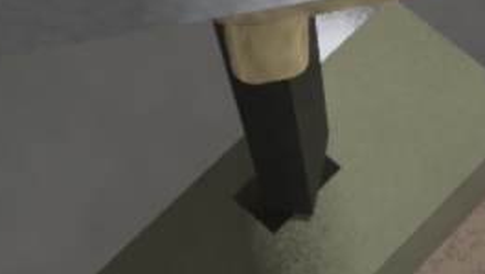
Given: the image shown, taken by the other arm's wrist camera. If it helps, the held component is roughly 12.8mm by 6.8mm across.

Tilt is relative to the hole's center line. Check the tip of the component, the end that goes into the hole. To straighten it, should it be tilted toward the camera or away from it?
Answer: Toward the camera
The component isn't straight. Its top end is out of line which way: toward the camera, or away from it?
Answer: toward
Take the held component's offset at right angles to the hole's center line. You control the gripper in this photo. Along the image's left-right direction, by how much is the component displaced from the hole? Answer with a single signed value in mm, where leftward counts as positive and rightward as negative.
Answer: -1.7 mm
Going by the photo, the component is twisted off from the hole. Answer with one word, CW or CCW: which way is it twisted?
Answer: CCW
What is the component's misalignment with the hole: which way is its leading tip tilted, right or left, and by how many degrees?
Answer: Right, 3 degrees
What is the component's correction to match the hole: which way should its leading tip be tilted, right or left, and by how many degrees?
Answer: Left, 3 degrees
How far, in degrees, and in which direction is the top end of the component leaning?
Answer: 3° to the left
